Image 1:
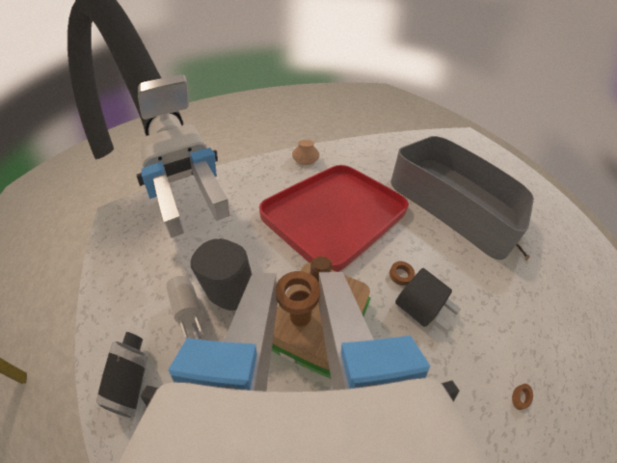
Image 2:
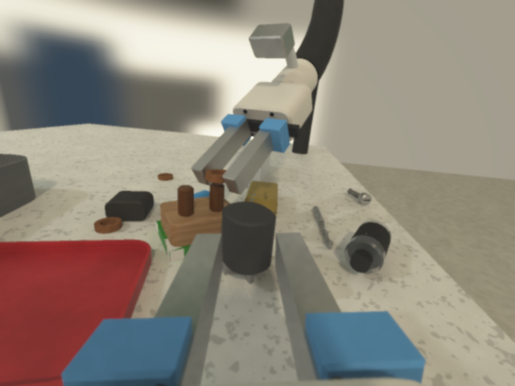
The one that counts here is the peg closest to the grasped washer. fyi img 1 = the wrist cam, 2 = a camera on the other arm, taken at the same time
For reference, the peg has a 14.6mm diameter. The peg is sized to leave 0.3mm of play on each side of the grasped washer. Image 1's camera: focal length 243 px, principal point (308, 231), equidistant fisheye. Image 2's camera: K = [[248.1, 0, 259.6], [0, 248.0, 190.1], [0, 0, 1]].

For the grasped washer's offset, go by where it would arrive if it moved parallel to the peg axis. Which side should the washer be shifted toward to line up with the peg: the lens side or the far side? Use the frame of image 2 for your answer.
the far side
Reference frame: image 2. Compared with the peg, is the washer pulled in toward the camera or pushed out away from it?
Pulled in
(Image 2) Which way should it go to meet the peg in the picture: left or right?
Left
